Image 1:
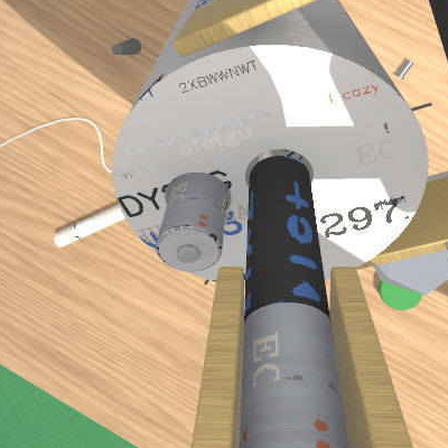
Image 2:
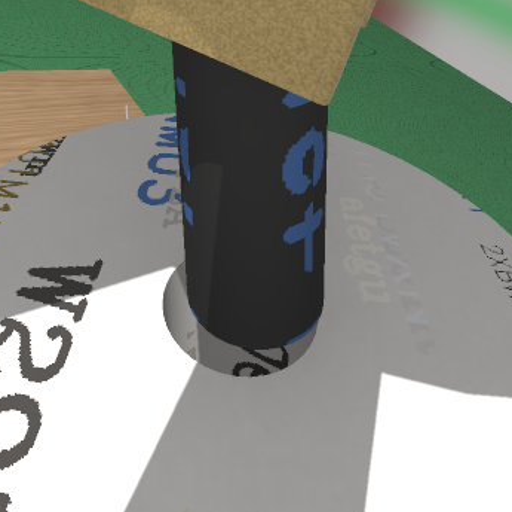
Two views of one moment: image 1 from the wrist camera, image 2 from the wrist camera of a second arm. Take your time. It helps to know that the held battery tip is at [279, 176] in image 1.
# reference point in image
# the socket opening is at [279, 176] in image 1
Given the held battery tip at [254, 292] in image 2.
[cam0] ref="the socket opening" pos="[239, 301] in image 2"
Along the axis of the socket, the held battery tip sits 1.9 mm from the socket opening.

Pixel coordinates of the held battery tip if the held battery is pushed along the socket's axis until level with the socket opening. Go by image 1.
[278, 171]
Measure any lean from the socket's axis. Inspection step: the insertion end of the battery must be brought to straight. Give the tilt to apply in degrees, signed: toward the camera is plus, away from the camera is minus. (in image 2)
-2°
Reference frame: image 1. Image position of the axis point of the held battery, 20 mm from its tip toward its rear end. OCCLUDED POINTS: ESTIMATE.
[283, 255]
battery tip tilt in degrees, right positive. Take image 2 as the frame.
3
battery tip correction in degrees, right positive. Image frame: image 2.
-3
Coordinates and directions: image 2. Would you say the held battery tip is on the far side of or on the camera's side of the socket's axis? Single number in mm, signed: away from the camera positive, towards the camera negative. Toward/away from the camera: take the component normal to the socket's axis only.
-0.4
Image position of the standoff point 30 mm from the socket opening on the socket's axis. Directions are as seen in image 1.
[289, 299]
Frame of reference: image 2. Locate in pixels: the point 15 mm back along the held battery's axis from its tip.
[251, 167]
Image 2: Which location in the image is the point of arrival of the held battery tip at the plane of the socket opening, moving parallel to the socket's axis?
[253, 306]
